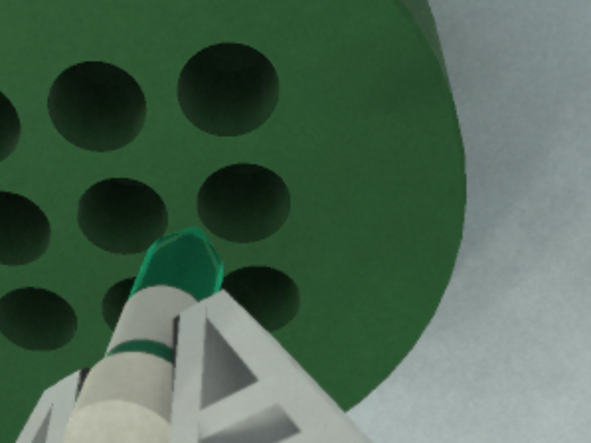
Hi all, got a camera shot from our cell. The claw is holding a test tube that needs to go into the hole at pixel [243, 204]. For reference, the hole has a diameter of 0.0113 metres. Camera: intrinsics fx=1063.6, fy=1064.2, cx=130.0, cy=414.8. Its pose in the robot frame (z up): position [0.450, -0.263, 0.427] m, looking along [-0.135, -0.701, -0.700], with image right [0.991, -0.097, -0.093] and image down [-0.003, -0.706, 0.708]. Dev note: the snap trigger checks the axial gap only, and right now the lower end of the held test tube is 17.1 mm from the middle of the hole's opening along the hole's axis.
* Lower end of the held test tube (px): (194, 235)
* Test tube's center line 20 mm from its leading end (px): (159, 340)
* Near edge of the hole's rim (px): (246, 163)
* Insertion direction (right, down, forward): [0.09, -0.71, 0.70]
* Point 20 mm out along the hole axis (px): (239, 311)
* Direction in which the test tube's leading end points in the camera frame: [0.21, -0.60, 0.77]
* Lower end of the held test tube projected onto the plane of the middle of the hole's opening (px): (202, 147)

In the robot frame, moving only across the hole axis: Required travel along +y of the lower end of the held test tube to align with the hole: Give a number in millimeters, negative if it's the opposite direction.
-8

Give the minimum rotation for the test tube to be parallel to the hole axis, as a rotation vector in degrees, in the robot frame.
[8, 6, 0]

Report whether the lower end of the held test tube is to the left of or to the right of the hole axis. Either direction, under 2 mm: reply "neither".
Left

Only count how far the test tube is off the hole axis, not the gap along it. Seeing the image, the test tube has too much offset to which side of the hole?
The left

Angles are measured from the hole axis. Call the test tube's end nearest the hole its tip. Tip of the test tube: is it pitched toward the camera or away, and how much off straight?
Away, 7°

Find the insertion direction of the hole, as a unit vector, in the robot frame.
[0.00, 0.00, -1.00]

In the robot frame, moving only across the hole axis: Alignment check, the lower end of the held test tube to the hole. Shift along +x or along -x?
+x

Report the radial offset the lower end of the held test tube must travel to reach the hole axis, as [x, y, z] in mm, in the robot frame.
[4.5, -7.9, 0.0]

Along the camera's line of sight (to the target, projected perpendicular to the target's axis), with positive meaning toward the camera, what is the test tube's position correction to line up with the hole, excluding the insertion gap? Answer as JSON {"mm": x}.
{"mm": -7}

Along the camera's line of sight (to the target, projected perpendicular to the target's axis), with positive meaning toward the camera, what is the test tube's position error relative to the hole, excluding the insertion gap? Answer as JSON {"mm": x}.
{"mm": 7}

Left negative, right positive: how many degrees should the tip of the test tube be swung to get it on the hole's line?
-6°

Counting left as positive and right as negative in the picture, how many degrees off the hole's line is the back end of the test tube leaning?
6°
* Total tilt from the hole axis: 10°
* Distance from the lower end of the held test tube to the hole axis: 9 mm
